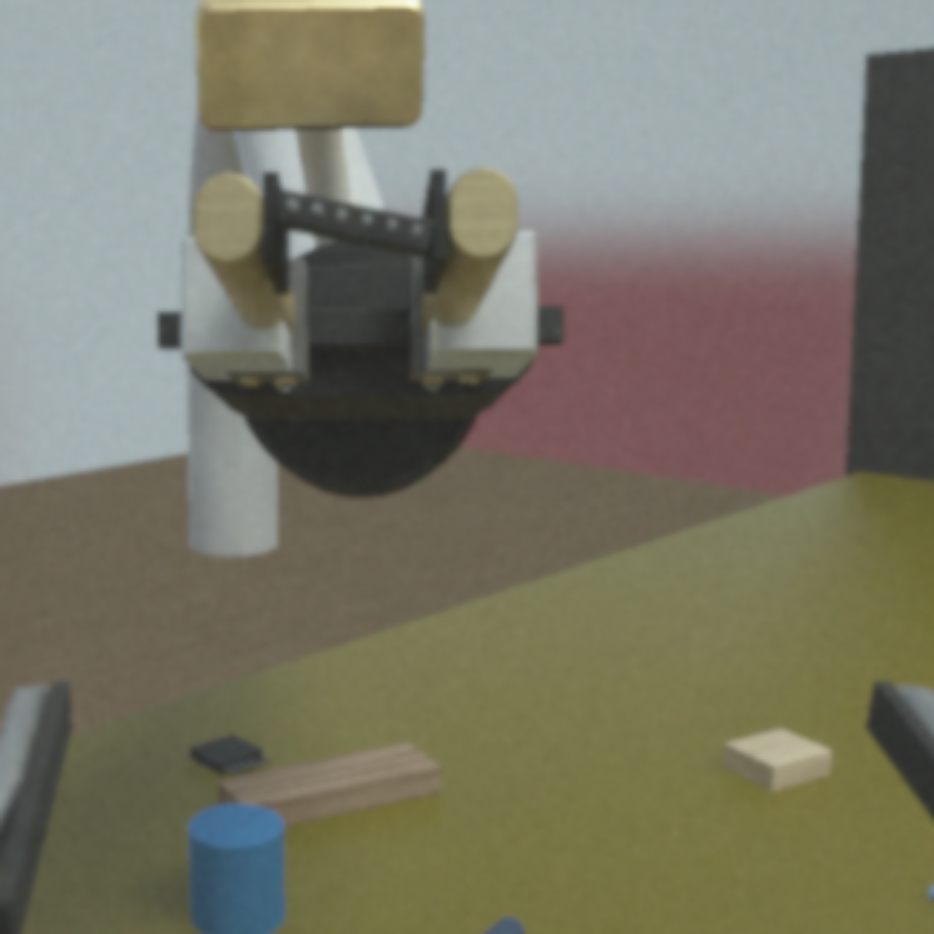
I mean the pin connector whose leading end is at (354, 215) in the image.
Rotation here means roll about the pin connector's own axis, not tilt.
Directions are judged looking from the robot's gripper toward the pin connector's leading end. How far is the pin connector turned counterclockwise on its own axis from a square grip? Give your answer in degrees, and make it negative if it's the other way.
12.7
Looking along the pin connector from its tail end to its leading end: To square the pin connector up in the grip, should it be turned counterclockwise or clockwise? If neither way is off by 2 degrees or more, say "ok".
clockwise
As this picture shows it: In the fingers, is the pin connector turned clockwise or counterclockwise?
clockwise
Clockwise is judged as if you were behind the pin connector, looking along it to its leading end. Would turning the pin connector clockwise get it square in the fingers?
yes
